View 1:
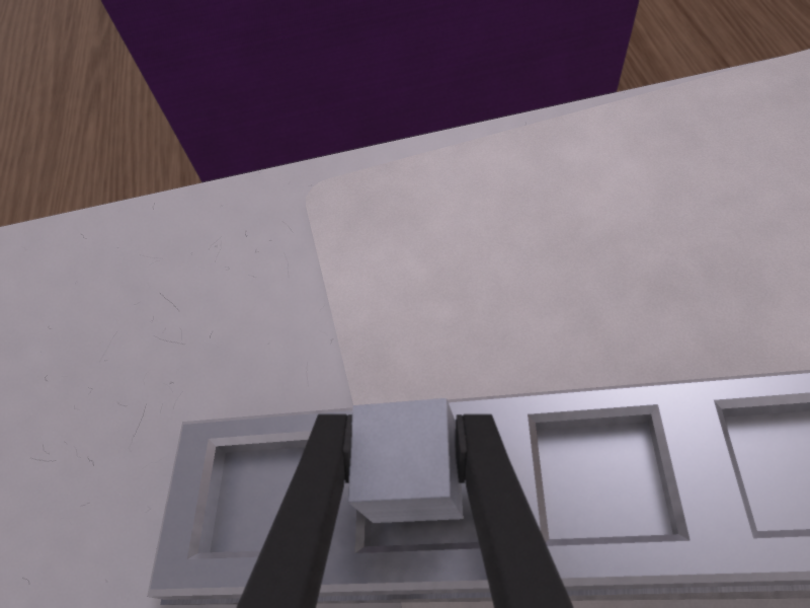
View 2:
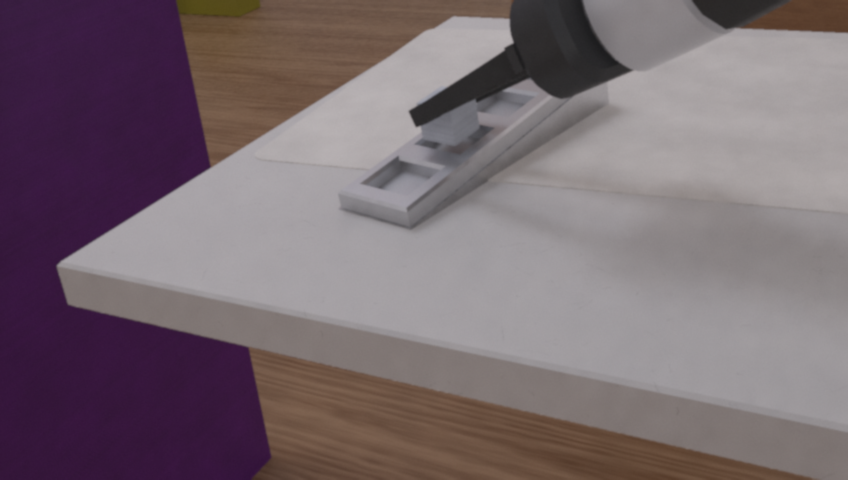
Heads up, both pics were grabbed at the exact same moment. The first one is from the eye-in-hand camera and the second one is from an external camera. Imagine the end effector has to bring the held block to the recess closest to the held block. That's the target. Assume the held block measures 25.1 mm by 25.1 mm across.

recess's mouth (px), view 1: (418, 483)
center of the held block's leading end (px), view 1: (417, 475)
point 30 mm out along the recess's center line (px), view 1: (394, 451)
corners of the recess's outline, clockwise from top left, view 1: (366, 432), (471, 425), (478, 540), (362, 545)
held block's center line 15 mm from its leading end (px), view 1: (406, 459)
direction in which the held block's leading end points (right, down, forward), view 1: [0.20, 0.51, 0.83]
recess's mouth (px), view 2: (454, 135)
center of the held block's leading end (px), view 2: (451, 133)
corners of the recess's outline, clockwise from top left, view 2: (417, 143), (449, 120), (490, 128), (459, 152)
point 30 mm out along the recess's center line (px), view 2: (446, 91)
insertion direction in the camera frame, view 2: [0.17, 0.83, 0.53]
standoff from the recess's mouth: 1.2 mm
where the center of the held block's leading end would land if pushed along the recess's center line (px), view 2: (451, 135)
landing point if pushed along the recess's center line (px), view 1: (417, 476)
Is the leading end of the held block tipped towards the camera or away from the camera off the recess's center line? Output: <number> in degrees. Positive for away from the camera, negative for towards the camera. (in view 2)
-0.3
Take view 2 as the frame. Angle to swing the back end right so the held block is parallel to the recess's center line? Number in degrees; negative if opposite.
-0.3
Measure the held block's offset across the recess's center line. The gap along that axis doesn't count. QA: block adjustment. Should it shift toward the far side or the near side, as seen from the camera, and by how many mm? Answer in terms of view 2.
Near side, 1.2 mm
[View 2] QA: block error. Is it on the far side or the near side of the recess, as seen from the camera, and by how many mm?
Far side, 1.2 mm
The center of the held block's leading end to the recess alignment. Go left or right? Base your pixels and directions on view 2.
right
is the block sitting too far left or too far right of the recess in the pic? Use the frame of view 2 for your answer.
too far left
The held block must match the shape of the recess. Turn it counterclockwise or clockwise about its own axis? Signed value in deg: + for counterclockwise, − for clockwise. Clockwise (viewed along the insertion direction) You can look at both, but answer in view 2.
0.0
